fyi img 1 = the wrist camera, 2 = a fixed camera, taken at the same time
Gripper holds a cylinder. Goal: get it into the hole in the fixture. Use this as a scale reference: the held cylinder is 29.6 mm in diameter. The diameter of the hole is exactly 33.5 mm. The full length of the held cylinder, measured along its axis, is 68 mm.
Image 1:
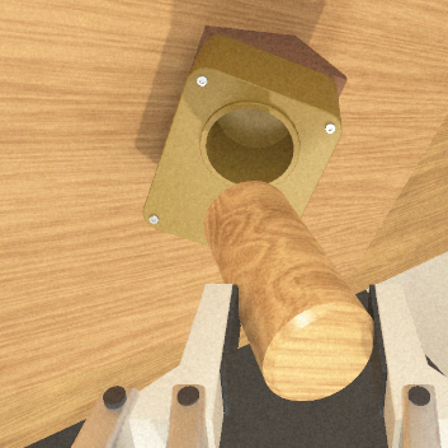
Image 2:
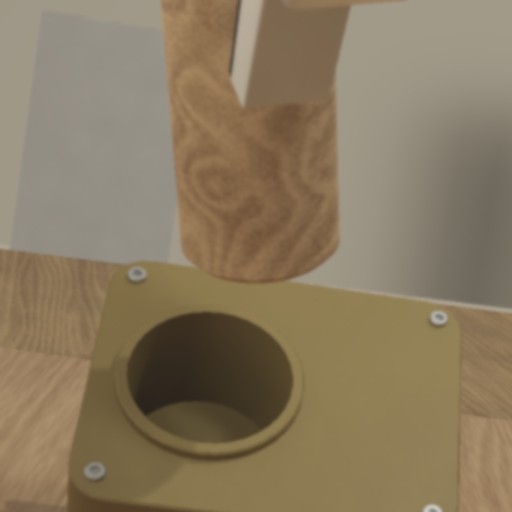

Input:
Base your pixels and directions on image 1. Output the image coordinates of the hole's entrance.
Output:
[249, 148]

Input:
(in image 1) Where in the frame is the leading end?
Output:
[245, 218]

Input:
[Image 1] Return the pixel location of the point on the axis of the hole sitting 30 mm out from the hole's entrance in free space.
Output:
[242, 191]

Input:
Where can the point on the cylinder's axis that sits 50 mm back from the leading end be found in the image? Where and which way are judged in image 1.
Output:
[298, 312]

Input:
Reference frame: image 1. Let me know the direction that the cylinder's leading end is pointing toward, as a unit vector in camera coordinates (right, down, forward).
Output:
[-0.36, -0.41, 0.84]

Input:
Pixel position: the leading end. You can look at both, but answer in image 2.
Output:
[261, 249]

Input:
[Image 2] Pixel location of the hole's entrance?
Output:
[211, 375]

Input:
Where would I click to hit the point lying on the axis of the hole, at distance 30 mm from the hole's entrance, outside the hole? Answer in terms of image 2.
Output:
[224, 279]

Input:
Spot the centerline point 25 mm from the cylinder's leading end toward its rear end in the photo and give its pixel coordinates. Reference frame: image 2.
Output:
[255, 128]

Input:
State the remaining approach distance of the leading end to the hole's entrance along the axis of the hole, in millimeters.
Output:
35.7 mm

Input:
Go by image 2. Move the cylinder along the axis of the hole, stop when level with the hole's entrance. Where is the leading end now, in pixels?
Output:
[242, 364]

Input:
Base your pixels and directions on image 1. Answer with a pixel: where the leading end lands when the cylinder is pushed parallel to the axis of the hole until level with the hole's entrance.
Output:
[253, 164]

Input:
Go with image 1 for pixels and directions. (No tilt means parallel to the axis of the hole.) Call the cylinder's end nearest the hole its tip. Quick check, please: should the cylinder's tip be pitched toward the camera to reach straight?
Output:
Yes

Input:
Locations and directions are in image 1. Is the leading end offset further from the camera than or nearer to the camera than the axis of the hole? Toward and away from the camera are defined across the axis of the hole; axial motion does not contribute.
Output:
Further

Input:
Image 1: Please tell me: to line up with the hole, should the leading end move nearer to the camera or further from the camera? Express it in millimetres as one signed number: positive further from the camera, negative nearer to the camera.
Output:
-6.6

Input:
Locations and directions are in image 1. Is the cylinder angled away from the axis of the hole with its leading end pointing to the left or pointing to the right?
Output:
Left

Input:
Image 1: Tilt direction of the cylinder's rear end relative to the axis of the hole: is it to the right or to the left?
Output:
Right

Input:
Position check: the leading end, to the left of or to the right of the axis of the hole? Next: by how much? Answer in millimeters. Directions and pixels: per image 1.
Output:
Right, 2.4 mm

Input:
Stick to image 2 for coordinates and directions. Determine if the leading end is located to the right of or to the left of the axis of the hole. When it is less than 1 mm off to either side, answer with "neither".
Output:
Right

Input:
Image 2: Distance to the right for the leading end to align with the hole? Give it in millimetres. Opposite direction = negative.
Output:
-5.9
